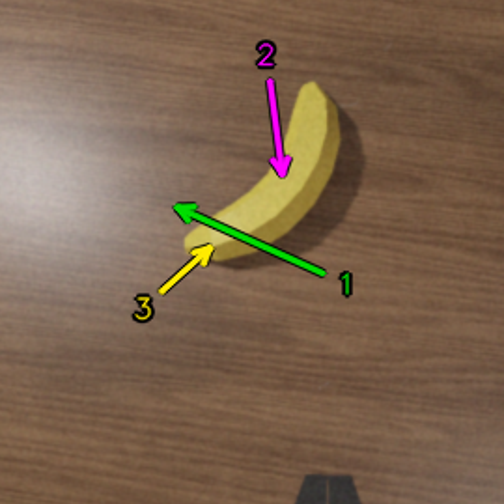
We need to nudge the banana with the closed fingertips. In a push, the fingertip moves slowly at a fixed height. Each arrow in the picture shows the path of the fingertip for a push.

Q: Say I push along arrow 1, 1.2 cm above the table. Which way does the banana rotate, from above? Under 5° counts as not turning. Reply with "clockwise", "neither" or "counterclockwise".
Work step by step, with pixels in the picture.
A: The push goes from (322, 273) to (177, 207).
In the picture, it goes mostly left.
The center of mass is at (280, 182).
The push's line passes below the center of mass.
Pushing left, below the center of mass, turns it clockwise.
Answer: clockwise
